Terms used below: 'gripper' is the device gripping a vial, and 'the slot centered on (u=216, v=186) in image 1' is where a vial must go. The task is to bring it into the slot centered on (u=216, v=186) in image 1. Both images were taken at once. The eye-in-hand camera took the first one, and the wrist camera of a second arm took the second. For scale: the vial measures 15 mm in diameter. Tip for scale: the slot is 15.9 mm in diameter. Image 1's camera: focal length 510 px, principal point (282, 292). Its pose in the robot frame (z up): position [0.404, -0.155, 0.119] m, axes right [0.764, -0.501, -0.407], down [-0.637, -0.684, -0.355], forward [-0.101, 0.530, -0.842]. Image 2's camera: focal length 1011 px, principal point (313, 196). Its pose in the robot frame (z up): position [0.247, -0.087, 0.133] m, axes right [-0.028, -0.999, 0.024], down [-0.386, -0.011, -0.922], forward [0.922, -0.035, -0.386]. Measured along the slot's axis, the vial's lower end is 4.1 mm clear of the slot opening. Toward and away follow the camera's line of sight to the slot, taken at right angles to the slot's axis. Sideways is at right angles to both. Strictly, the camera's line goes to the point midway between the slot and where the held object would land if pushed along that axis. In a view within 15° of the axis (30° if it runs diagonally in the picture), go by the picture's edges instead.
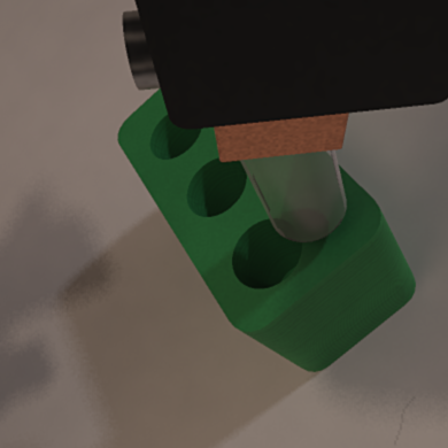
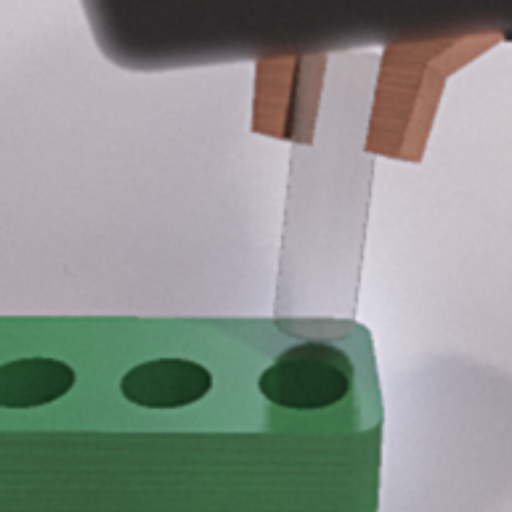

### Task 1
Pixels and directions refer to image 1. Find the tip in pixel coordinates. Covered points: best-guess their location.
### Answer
(308, 210)
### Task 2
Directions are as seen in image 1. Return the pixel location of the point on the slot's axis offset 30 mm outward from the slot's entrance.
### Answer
(130, 98)
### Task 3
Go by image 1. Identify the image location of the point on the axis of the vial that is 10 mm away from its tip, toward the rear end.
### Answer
(297, 180)
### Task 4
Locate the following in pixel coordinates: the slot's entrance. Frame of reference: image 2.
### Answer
(166, 382)
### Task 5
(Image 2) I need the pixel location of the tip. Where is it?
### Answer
(313, 327)
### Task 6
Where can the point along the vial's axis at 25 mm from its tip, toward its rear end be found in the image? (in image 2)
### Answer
(328, 196)
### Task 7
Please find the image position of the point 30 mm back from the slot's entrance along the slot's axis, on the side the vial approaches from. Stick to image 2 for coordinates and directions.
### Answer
(160, 224)
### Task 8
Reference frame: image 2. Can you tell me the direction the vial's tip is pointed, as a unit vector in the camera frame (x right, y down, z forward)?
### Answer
[-0.11, 0.97, 0.23]
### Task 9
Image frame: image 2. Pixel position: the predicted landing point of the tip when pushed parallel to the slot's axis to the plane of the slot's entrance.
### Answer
(312, 347)
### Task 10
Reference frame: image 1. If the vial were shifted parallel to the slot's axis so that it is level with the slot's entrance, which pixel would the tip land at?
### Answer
(316, 220)
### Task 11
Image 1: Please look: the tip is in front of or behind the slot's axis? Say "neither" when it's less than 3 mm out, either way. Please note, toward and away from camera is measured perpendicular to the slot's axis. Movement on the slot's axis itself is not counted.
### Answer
In front
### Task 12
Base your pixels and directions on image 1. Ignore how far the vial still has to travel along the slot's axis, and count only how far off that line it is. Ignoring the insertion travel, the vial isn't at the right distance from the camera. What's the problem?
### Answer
It's too close to the camera.
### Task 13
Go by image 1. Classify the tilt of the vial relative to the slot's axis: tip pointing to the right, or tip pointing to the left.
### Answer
Left
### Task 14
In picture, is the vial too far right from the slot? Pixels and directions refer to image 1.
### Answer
Yes
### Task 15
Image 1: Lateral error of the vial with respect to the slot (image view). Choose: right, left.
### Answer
Right
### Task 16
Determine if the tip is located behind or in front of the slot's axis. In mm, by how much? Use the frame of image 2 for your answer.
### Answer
11 mm behind
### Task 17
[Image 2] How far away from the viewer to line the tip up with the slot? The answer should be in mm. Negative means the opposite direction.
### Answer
-11
